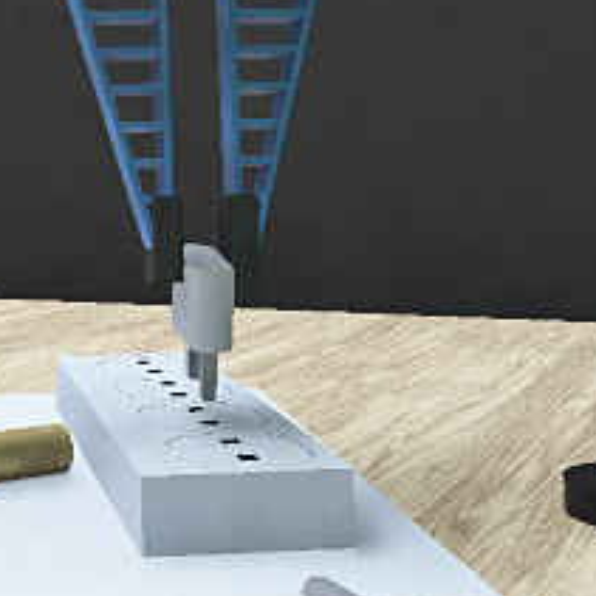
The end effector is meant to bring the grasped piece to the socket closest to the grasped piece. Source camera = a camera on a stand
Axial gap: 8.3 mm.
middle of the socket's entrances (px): (202, 415)
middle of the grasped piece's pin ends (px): (200, 387)
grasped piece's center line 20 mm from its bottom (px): (201, 320)
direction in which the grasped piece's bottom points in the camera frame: [-0.01, 1.00, 0.07]
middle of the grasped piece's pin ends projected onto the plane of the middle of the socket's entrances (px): (200, 415)
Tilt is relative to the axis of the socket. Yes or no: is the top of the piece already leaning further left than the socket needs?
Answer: no
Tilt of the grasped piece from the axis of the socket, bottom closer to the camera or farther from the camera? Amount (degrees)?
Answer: 7° farther
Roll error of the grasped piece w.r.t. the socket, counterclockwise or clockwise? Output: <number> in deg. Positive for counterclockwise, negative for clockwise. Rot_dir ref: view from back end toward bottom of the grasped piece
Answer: 0
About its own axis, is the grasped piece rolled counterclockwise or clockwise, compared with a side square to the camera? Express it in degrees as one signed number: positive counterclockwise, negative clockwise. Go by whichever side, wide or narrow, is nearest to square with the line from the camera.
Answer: 11
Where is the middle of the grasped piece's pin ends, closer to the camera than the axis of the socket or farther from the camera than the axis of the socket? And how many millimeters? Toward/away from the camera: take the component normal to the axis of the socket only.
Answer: Unclear from this view: probably between 10.0 mm closer and 10.0 mm farther. A closer look or another angle would help.
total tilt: 7°
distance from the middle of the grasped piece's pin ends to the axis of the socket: 0.5 mm
